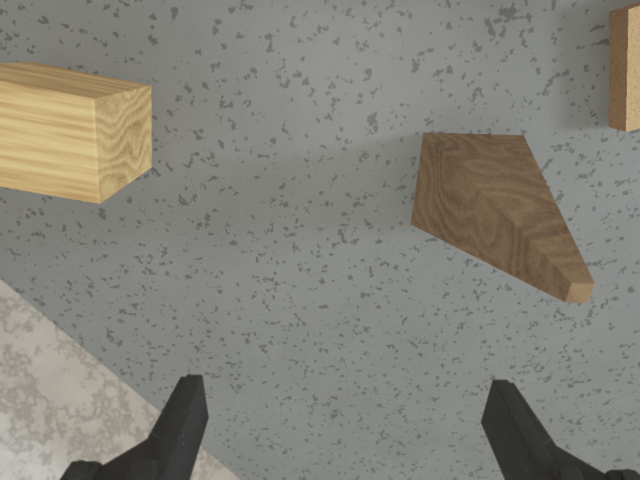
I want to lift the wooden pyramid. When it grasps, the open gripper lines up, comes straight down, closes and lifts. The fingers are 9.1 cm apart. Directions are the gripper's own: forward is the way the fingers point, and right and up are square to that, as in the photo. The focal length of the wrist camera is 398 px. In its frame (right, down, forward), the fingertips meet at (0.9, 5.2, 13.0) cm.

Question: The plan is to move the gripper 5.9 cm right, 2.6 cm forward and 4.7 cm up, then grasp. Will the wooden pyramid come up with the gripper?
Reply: Yes

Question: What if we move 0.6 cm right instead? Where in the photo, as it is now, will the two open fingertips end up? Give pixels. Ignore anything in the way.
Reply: (223, 396) and (502, 401)

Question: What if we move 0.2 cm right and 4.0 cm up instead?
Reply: (197, 292) and (521, 298)

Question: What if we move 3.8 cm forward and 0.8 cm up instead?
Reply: (228, 306) and (454, 310)

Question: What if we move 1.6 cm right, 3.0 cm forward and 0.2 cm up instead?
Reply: (267, 331) and (500, 335)
